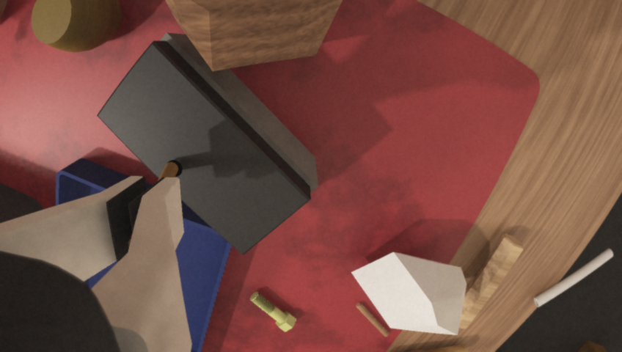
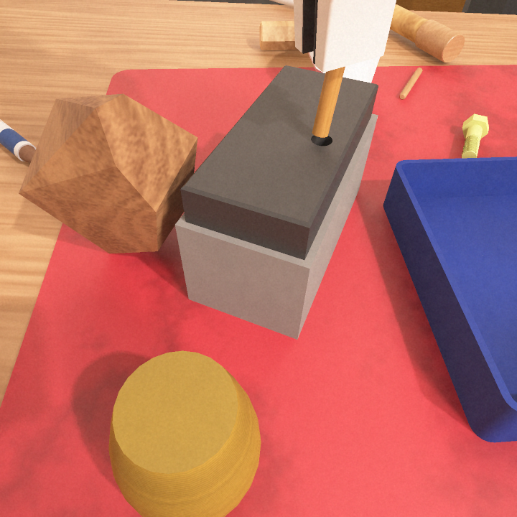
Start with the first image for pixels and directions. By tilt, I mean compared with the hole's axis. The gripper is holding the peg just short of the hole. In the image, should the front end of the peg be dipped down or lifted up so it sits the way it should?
down
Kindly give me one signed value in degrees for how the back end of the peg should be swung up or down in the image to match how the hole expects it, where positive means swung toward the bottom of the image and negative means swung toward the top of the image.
-9°
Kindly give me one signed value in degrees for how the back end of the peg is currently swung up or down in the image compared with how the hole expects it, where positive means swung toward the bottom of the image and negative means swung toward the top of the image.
+9°
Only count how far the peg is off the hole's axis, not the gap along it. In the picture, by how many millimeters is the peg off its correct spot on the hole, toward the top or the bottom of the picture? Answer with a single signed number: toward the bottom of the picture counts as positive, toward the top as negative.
-1.1 mm
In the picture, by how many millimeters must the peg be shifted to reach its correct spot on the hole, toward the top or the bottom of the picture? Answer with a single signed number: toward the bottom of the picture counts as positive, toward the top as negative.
+1.1 mm
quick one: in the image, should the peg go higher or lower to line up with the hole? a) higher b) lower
b
